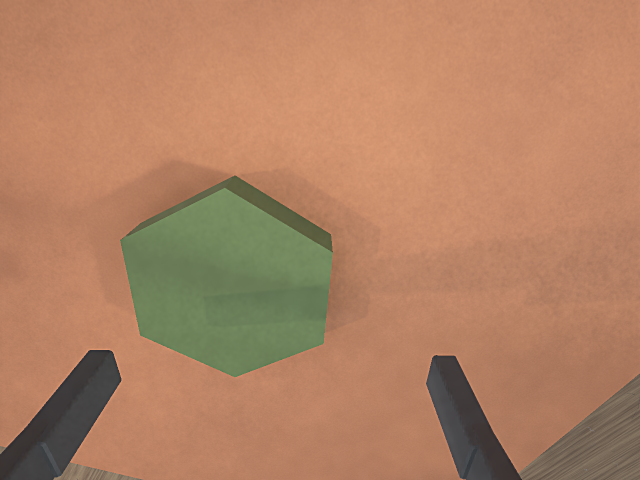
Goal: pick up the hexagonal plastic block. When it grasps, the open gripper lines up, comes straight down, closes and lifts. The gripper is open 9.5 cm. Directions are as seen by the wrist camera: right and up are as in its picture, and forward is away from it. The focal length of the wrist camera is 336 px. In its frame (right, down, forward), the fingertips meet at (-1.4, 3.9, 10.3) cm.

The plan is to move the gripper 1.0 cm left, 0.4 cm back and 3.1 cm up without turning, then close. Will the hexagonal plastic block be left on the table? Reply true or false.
true

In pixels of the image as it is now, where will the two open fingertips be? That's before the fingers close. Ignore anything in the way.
(75, 264) and (397, 271)

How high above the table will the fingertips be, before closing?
2.6 cm

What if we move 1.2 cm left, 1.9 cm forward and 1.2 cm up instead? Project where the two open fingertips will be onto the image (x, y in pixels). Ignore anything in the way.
(117, 312) and (379, 317)

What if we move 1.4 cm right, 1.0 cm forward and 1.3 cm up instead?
(179, 313) and (460, 318)
